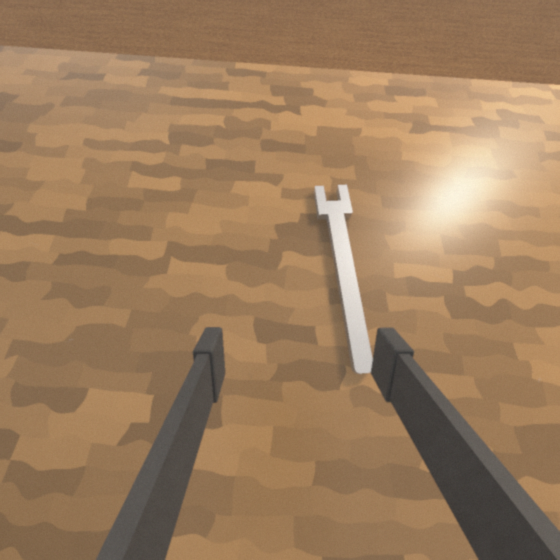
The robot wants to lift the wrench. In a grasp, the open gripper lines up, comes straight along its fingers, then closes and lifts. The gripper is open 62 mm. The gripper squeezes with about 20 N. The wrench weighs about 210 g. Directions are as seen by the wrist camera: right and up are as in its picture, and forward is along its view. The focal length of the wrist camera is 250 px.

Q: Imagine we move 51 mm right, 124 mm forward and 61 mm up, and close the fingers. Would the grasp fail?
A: No

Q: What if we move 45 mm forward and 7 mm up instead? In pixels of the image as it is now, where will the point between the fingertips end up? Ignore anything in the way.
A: [293, 317]

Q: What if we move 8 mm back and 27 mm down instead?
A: [300, 426]

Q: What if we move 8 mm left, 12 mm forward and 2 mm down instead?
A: [280, 348]

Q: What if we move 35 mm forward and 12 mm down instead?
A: [294, 355]

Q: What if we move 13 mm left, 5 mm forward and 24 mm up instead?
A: [268, 293]

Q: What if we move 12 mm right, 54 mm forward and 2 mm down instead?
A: [311, 330]

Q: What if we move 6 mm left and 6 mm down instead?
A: [285, 365]

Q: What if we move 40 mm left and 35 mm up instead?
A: [203, 266]
